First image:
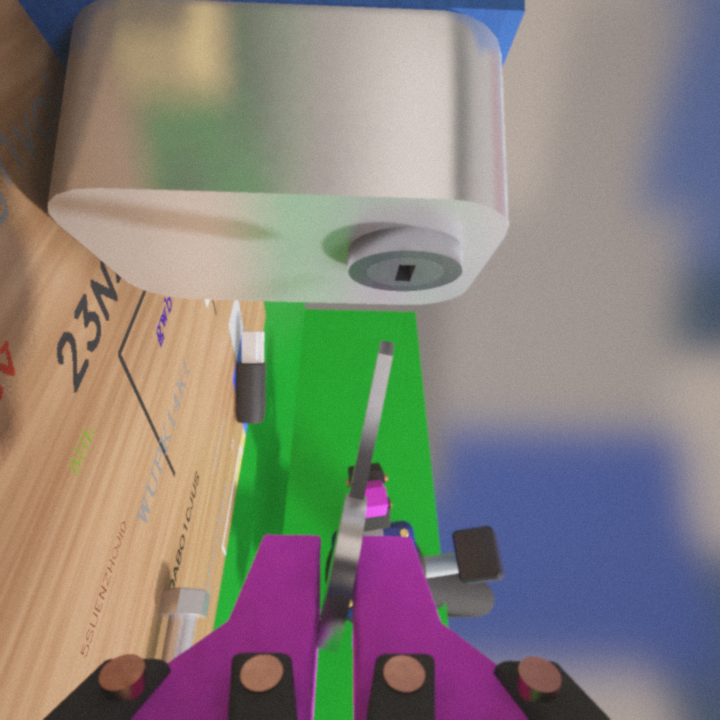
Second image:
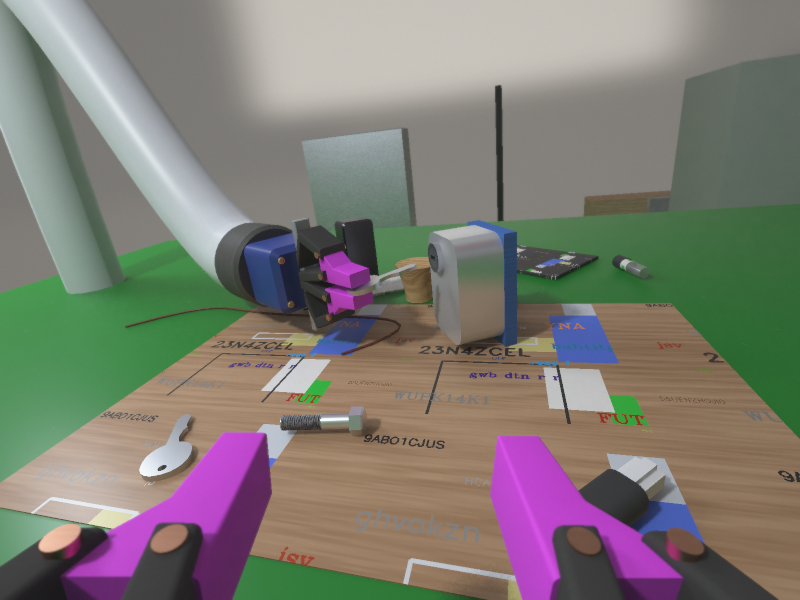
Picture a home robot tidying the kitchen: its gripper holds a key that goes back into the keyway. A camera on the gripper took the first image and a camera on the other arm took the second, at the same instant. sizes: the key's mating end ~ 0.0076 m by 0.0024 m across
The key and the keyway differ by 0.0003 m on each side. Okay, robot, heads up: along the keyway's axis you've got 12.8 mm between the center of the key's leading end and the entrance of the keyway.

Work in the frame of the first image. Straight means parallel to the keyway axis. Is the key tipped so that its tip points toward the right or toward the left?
Its tip points toward the right.
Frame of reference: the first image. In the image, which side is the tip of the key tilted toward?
Right
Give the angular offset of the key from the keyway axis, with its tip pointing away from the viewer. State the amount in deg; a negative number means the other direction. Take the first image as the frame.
2
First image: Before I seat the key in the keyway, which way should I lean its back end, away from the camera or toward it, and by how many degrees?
Away from the camera, by 2 degrees.
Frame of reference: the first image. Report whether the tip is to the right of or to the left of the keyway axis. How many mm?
3.1 mm left
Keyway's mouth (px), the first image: (404, 273)
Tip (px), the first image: (387, 343)
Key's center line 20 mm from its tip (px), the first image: (364, 456)
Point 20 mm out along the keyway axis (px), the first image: (404, 383)
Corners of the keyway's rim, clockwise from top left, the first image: (399, 264), (416, 264), (410, 281), (394, 280)
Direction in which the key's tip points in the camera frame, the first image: [0.20, -0.96, 0.21]
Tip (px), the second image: (416, 265)
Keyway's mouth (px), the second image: (433, 257)
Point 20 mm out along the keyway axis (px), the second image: (405, 262)
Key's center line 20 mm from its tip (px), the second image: (388, 276)
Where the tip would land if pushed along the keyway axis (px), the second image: (433, 262)
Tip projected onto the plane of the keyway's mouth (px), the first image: (387, 273)
